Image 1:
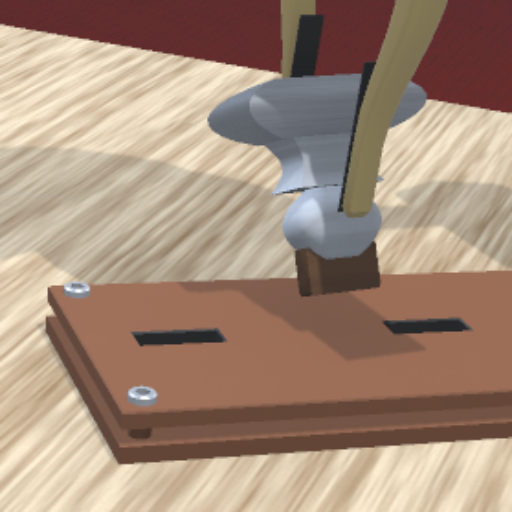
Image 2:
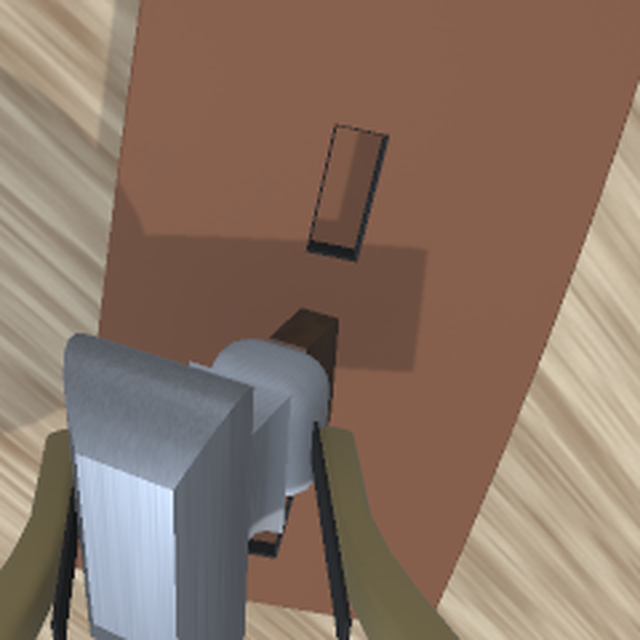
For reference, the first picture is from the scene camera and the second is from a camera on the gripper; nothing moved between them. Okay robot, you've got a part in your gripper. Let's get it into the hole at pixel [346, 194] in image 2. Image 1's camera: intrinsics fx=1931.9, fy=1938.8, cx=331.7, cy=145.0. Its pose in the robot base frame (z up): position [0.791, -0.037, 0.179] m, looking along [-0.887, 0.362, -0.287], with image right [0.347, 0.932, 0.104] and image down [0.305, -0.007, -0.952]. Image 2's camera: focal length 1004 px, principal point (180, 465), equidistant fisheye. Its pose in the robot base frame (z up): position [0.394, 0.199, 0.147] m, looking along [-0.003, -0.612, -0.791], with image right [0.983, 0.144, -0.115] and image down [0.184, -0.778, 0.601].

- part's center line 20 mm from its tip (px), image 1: (329, 205)
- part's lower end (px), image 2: (318, 365)
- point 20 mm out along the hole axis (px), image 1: (437, 245)

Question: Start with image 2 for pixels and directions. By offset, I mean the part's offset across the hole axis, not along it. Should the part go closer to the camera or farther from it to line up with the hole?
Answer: Closer

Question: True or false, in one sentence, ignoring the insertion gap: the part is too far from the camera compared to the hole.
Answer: True, it is too far from the camera.
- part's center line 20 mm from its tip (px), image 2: (252, 434)
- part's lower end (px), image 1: (340, 292)

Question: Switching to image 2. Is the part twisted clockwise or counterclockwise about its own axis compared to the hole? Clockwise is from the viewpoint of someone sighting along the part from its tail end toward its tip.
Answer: counterclockwise
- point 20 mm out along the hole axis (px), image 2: (351, 253)
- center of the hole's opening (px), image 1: (427, 325)
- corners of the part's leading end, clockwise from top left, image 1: (301, 297), (313, 295), (379, 287), (367, 289)

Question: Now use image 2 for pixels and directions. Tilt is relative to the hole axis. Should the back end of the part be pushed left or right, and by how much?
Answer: Right, 25°
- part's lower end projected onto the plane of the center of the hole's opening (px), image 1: (336, 331)
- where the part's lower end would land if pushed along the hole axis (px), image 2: (318, 333)

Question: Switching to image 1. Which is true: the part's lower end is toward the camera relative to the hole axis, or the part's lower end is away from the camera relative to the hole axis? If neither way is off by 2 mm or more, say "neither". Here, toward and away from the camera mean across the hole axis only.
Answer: toward

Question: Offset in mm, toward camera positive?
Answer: 10.4 mm
